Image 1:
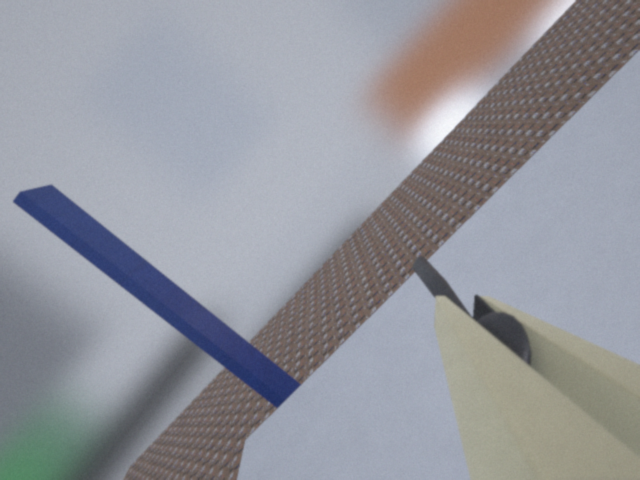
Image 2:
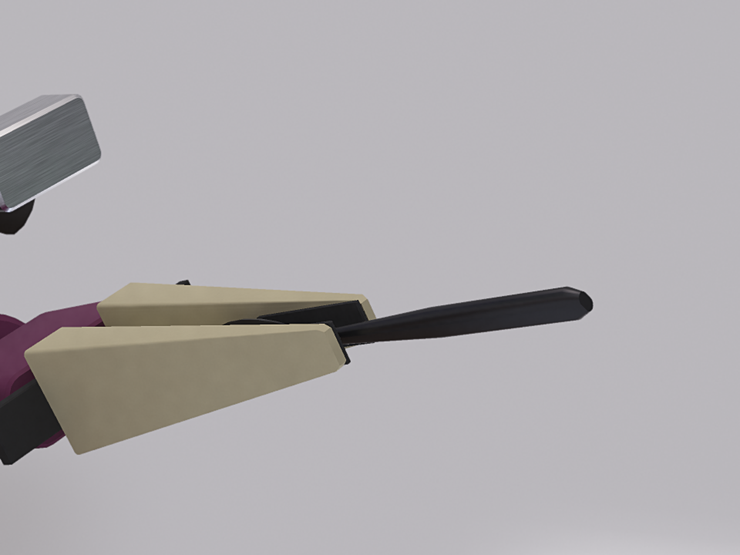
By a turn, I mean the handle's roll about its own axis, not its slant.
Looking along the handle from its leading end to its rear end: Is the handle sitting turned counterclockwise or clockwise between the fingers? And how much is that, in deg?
28° counterclockwise
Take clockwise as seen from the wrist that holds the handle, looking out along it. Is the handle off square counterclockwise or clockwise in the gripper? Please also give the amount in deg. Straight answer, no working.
28° clockwise
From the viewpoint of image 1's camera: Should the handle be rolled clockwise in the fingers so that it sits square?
No
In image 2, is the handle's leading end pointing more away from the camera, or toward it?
Toward
